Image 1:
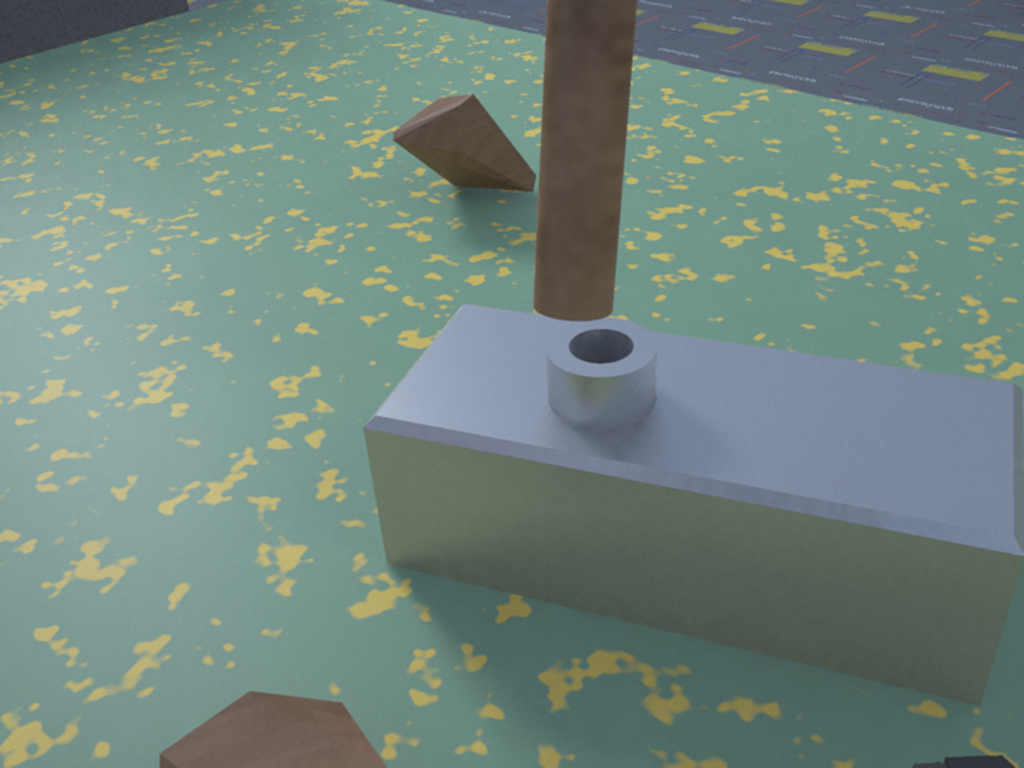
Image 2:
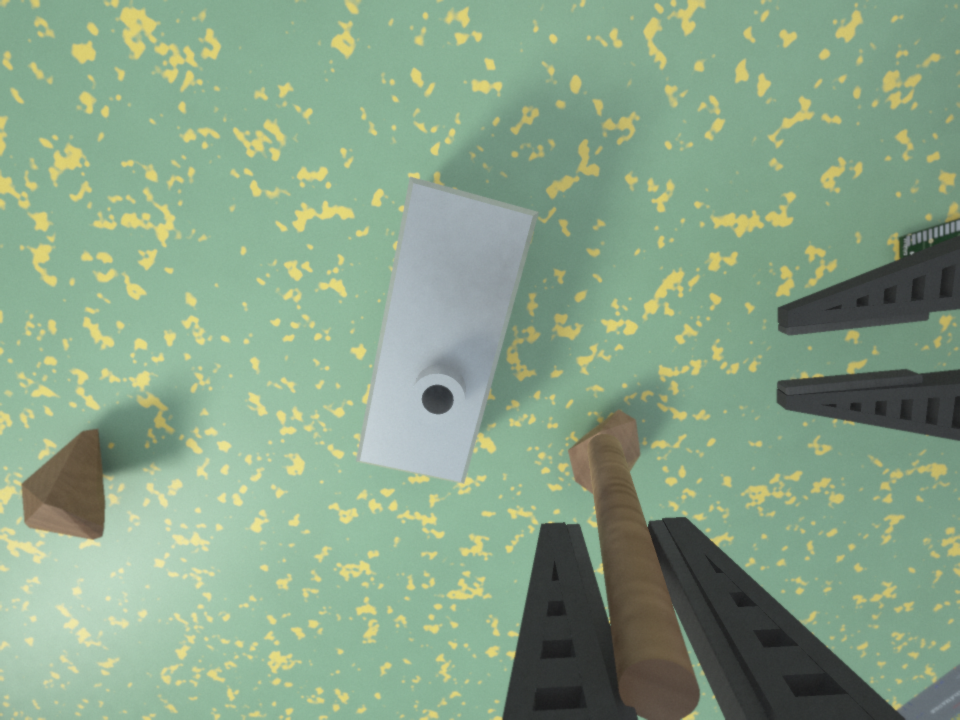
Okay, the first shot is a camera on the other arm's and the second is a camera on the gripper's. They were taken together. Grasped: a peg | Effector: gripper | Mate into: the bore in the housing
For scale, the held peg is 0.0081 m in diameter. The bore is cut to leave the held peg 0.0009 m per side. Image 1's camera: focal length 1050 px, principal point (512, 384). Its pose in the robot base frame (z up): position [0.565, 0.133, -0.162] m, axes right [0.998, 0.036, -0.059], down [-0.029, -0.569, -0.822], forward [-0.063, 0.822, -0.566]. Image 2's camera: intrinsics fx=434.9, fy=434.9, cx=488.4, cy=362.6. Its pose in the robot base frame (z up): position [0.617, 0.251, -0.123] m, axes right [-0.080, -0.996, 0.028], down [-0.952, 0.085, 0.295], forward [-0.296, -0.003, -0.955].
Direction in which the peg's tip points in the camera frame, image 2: [0.16, -0.22, 0.96]
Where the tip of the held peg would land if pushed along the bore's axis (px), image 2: (575, 399)
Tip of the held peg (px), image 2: (604, 449)
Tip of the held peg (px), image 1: (573, 307)
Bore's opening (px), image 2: (437, 399)
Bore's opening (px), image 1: (601, 345)
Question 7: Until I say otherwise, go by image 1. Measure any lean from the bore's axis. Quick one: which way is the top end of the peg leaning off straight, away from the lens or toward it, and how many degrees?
Away from the lens, 11°
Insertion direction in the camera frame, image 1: [0.06, 0.82, 0.57]
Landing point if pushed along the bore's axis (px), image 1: (580, 539)
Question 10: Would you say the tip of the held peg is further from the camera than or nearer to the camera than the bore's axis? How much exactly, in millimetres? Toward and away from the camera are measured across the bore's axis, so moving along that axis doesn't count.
Nearer, 42.3 mm
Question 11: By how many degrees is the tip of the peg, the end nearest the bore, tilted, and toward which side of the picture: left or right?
5° to the left
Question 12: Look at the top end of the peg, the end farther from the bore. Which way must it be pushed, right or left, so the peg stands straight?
Left
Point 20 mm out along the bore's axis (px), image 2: (431, 428)
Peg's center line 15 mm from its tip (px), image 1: (582, 158)
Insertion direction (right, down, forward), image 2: [-0.03, -0.29, 0.96]
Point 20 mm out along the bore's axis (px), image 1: (599, 225)
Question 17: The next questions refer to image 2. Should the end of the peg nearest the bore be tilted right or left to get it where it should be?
left
